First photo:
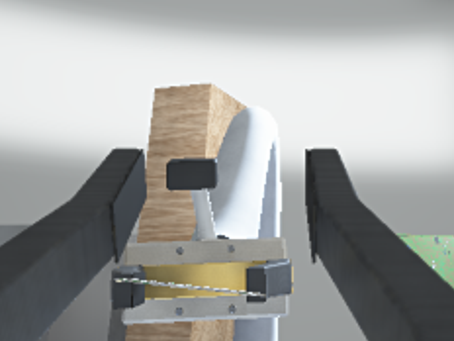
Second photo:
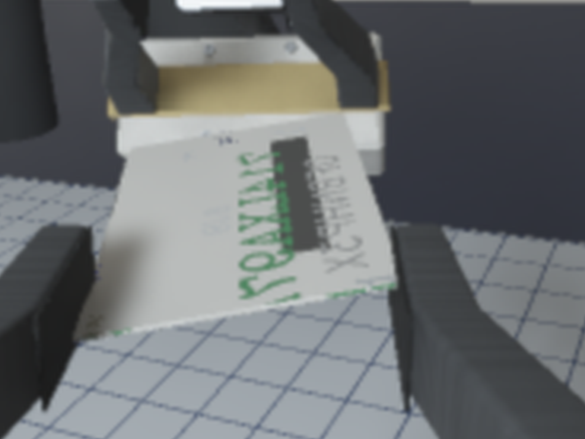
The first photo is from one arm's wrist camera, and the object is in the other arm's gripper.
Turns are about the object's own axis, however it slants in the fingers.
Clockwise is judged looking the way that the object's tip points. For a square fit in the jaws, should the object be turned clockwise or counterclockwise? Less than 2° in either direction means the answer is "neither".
clockwise
